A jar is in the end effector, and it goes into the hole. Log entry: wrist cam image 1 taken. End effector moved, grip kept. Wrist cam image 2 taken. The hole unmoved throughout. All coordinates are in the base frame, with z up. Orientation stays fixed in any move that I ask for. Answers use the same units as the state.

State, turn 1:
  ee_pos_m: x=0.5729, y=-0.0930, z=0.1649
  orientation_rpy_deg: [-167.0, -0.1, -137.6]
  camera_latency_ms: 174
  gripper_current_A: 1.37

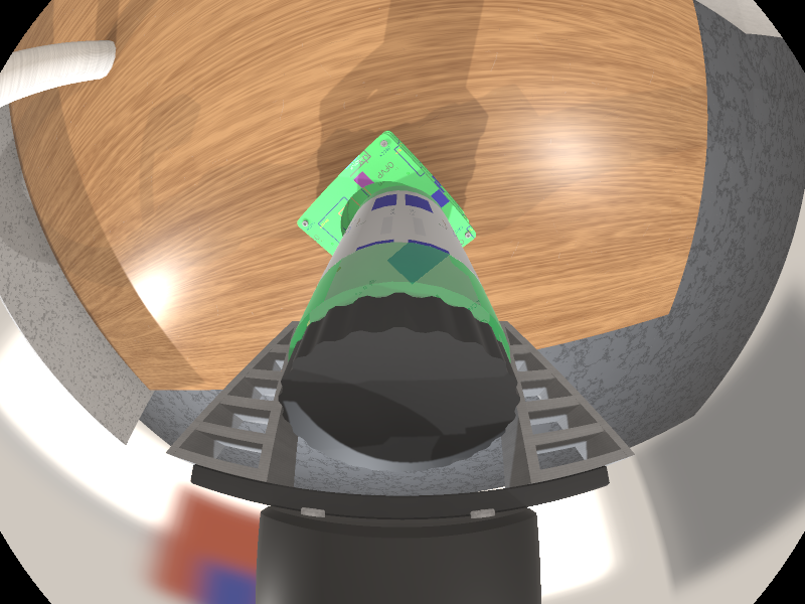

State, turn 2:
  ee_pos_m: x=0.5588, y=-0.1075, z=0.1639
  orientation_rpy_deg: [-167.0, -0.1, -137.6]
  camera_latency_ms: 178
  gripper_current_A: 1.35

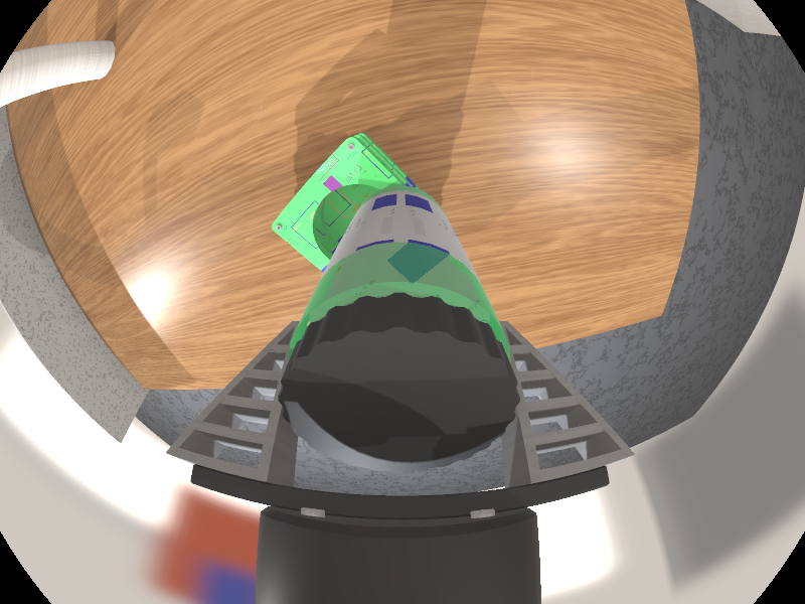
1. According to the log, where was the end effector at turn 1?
x=0.5729, y=-0.0930, z=0.1649
